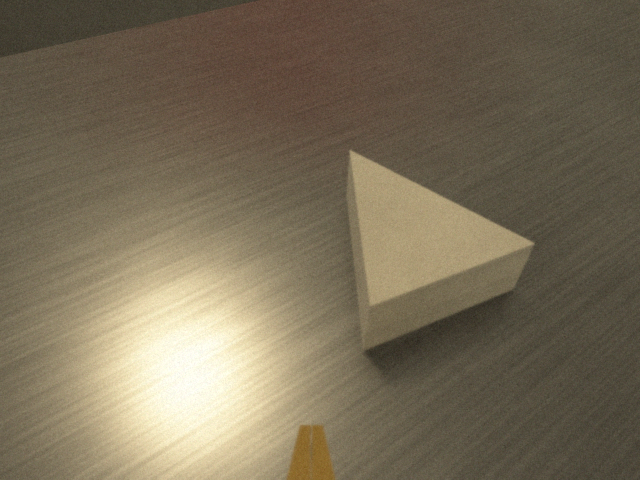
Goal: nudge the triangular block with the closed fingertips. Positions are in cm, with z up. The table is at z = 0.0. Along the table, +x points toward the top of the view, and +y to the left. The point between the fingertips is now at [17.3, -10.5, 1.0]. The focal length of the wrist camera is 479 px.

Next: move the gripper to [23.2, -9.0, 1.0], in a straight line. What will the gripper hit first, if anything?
Nothing

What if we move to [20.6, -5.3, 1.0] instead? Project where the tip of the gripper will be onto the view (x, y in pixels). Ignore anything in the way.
[90, 300]

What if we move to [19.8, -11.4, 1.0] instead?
[352, 331]
